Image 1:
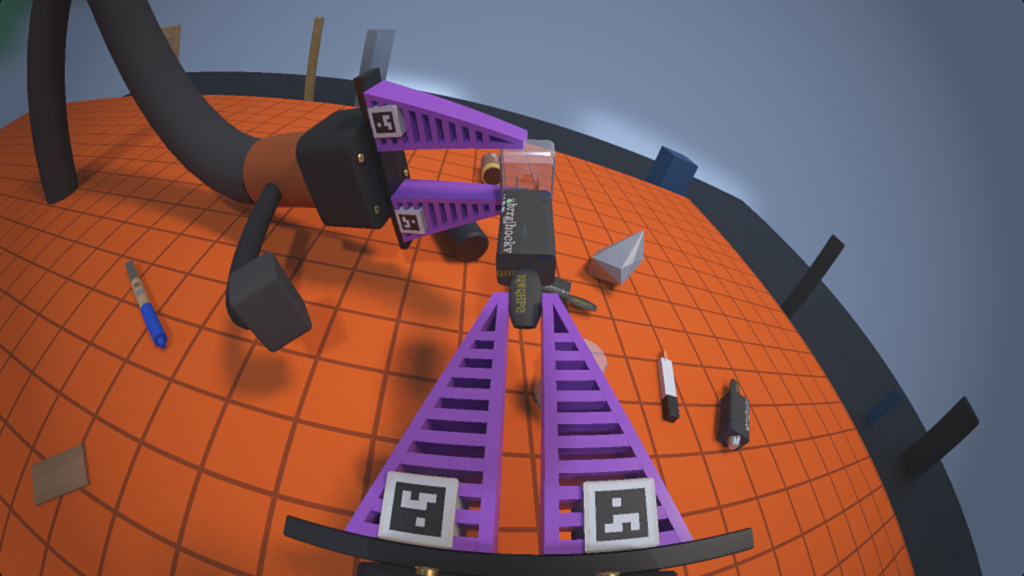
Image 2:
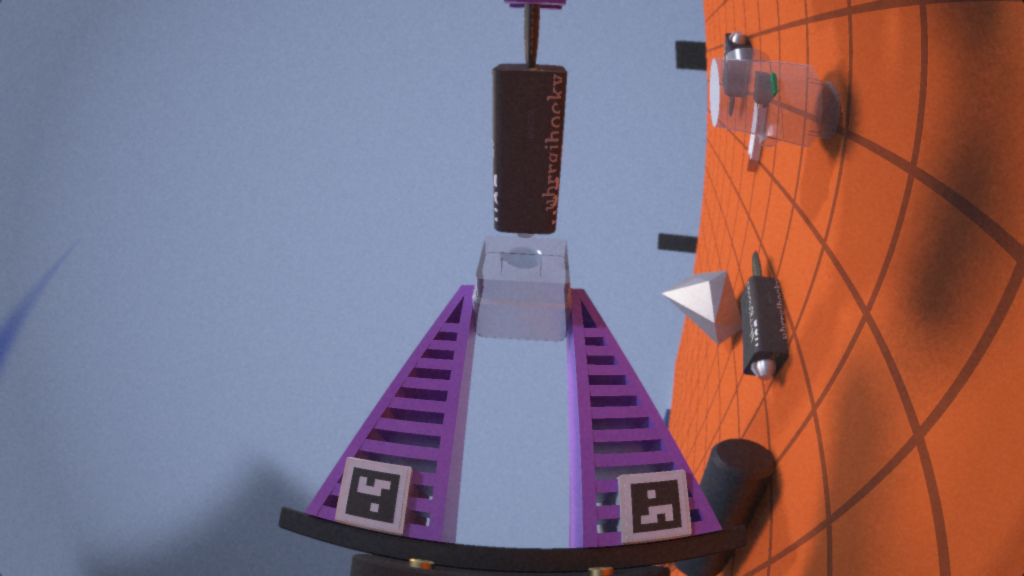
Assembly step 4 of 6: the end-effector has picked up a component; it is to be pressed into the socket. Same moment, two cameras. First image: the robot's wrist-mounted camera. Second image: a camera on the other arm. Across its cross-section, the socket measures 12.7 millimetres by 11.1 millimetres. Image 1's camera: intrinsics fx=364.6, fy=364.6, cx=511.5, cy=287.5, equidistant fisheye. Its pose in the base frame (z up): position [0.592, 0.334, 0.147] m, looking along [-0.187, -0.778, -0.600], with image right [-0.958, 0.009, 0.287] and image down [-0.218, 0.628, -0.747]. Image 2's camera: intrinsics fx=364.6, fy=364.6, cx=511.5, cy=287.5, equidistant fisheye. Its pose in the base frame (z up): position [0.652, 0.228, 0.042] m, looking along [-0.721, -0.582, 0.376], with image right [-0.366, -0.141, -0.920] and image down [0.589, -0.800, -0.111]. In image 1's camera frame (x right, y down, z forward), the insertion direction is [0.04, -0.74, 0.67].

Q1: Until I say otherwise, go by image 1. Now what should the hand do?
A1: It's lined up and straight, so guide it straight in.
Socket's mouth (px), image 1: (527, 187)
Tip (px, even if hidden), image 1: (526, 197)
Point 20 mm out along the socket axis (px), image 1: (526, 211)
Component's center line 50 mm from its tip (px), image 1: (525, 274)
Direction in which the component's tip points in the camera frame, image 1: [0.04, -0.74, 0.67]
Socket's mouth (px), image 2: (524, 257)
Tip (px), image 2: (525, 232)
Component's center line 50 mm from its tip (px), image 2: (530, 60)
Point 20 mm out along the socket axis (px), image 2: (526, 199)
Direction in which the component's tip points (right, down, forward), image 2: [-0.01, 0.77, 0.64]
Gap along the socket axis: 9 mm
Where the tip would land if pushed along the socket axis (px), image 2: (524, 257)
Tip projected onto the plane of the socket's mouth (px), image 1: (527, 187)
